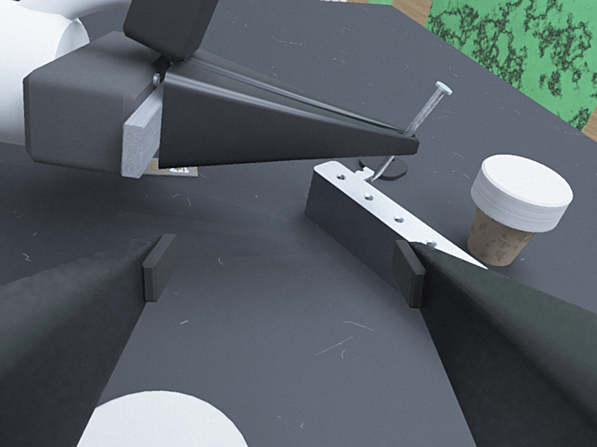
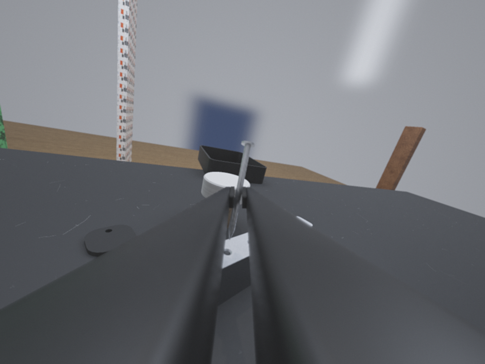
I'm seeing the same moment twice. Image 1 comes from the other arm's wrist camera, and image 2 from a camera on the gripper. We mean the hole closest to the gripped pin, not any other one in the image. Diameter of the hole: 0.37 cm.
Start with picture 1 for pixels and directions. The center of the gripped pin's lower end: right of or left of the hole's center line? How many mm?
Left, 1 mm

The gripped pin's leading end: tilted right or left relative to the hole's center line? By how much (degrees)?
Left, 19°

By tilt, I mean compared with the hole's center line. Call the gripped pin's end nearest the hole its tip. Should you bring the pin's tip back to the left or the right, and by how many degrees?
The right, 19°

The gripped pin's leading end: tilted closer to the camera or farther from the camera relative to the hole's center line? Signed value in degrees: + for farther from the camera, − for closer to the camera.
-6

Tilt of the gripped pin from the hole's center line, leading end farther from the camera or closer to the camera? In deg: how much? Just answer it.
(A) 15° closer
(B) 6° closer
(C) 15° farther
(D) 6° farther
B
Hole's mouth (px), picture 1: [368, 197]
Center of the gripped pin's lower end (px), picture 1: [371, 181]
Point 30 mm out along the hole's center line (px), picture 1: [386, 140]
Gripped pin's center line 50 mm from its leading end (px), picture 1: [442, 89]
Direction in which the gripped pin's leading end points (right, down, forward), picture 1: [-0.50, 0.69, 0.52]
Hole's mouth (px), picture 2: [227, 252]
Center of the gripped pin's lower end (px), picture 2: [229, 239]
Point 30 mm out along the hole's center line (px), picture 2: [239, 201]
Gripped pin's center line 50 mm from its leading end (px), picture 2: [247, 145]
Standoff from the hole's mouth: 9 mm
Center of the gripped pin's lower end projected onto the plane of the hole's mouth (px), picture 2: [226, 253]
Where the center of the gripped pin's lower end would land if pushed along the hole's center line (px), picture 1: [366, 196]
